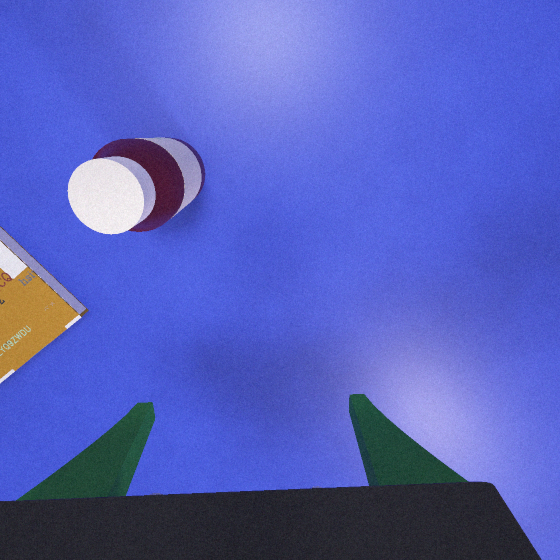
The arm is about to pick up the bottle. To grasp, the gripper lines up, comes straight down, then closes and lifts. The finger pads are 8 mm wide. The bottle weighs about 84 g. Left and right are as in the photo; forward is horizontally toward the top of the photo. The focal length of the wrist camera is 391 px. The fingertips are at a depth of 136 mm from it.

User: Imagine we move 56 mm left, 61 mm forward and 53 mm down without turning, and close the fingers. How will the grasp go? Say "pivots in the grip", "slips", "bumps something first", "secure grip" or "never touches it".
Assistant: secure grip

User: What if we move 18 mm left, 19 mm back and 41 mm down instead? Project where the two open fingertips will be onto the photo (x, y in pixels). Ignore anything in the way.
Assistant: (145, 384) and (292, 379)

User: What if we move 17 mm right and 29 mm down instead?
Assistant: (213, 363) and (375, 357)
